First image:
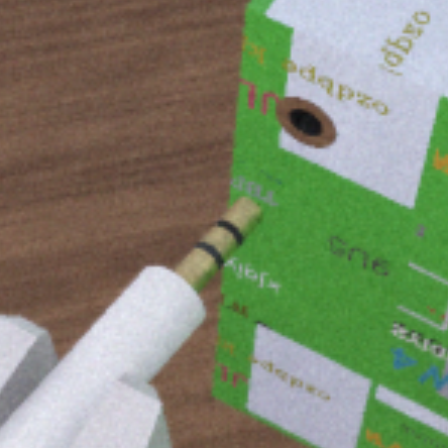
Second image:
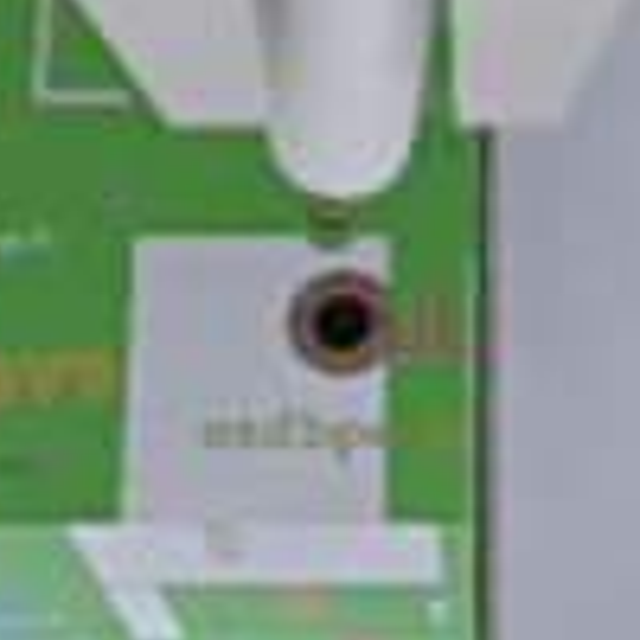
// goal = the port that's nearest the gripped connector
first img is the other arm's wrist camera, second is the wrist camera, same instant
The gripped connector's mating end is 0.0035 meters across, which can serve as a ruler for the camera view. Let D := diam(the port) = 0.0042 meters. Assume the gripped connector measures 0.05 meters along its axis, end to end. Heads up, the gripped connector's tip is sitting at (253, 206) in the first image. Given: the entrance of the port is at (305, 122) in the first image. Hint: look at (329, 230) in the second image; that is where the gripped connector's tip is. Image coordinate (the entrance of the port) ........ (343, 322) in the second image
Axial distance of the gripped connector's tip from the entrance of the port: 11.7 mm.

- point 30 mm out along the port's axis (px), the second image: (306, 121)
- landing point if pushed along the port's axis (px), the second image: (342, 300)
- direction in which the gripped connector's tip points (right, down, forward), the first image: [0.62, -0.67, 0.41]
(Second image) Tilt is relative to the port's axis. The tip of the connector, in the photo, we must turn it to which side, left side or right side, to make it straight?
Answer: right
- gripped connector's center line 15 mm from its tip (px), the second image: (340, 123)
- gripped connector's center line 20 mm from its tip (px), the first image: (138, 334)
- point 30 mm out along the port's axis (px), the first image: (165, 324)
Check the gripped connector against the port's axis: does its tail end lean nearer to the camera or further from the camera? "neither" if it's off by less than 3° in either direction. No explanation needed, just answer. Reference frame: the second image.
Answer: neither
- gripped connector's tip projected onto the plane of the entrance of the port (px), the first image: (305, 131)
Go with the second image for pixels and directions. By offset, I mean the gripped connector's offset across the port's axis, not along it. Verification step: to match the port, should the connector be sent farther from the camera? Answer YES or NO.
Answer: NO
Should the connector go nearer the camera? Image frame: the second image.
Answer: Yes
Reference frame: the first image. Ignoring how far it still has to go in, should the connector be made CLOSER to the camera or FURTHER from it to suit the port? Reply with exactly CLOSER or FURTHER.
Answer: CLOSER
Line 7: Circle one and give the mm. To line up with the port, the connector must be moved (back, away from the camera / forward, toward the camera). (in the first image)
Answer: Forward, toward the camera, 1.5 mm
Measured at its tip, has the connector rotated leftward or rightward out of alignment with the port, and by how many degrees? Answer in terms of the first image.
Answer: Rightward, 6.2°
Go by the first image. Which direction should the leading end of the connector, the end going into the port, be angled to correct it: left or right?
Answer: left
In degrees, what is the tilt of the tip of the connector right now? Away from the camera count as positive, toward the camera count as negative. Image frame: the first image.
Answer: -1.7°
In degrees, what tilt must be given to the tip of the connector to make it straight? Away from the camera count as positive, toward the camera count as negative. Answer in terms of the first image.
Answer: +1.7°
